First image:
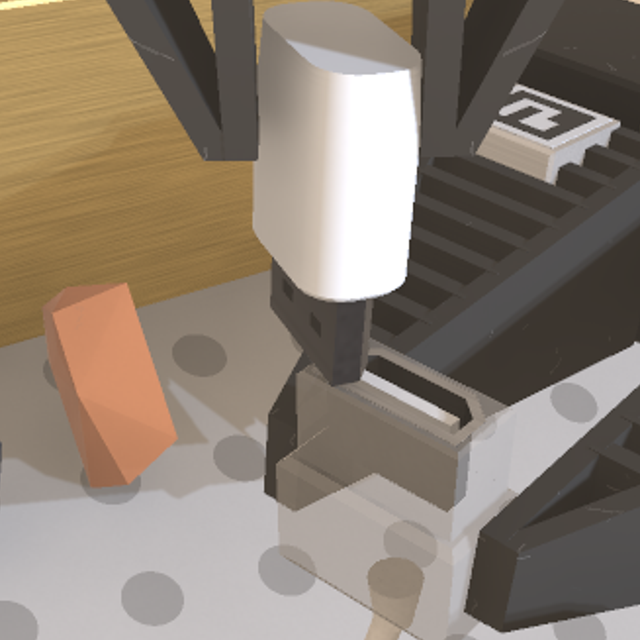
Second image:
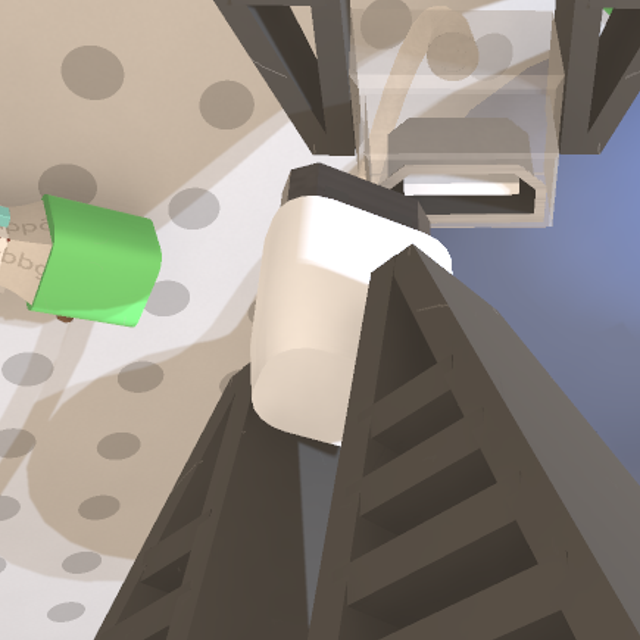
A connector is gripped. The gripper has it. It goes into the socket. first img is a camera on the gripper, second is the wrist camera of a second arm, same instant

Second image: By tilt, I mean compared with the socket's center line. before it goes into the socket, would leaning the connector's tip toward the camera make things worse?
no

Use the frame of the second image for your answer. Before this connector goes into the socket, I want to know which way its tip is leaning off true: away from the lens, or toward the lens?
Away from the lens

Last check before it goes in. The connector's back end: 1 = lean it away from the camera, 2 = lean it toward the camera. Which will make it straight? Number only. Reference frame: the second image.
1

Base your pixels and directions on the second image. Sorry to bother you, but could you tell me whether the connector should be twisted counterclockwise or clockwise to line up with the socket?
Counterclockwise

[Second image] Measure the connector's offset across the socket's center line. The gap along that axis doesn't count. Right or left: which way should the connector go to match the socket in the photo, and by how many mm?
Right, 9.7 mm

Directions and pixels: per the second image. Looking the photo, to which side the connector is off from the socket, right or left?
Left

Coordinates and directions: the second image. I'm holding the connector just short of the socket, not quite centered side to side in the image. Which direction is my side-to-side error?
Leftward.
